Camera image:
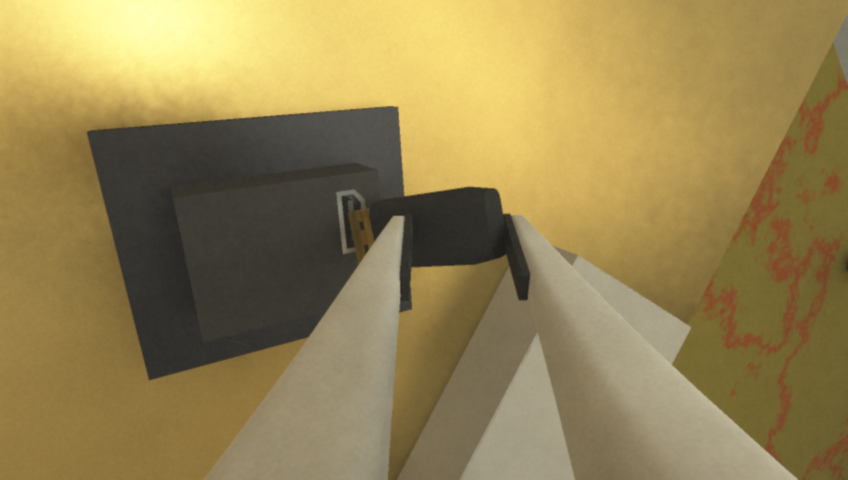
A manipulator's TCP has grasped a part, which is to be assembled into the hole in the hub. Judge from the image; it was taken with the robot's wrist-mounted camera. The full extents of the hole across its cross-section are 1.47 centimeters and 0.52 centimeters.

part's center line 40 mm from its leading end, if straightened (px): [427, 284]
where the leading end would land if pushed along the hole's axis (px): [354, 234]

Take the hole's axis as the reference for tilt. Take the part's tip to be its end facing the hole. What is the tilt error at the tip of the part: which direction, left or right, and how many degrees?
Left, 27.8°

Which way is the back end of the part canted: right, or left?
It's canted right.

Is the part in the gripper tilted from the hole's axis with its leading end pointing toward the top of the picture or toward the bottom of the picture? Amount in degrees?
down, 13.0°

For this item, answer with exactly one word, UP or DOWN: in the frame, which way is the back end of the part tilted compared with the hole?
UP
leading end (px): [358, 236]
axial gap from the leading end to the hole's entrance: 3.0 mm
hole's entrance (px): [353, 221]
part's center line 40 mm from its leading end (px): [490, 223]
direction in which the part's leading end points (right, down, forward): [-0.81, 0.07, 0.59]

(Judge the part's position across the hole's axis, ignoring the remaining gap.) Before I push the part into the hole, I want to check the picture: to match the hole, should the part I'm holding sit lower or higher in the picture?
higher

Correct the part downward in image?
No

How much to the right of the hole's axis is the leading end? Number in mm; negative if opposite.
0.2
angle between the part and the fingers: 61.3°
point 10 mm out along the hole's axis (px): [366, 229]
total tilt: 31.2°
